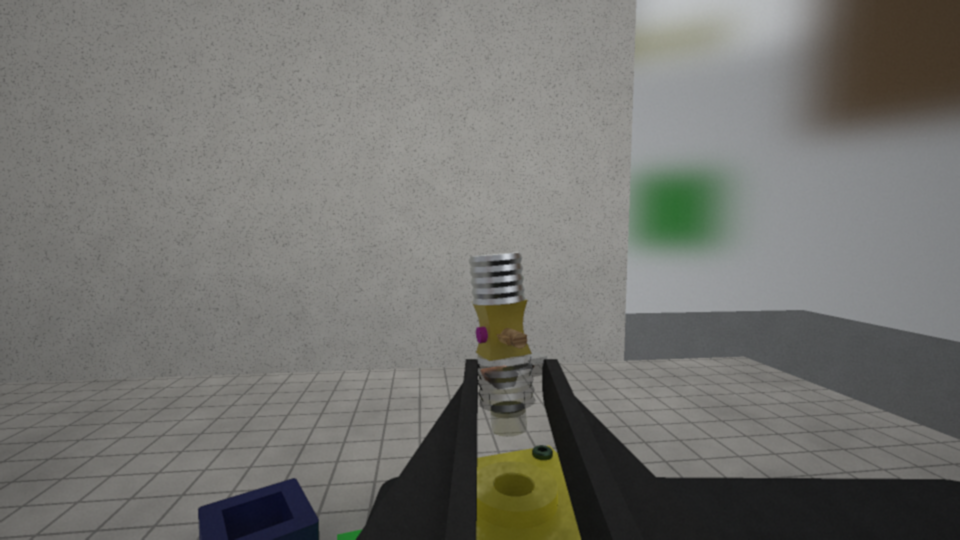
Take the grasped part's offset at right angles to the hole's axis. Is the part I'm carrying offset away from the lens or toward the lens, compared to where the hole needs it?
It's offset away from the lens.

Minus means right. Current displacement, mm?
1.5 mm

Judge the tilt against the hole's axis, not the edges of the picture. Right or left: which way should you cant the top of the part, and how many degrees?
Right, 5 degrees

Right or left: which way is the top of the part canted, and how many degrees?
Left, 5 degrees

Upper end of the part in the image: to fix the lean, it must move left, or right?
right

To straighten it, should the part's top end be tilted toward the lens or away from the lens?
Toward the lens, 2 degrees.

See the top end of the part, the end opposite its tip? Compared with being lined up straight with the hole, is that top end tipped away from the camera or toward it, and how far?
Away from the camera, 2 degrees.
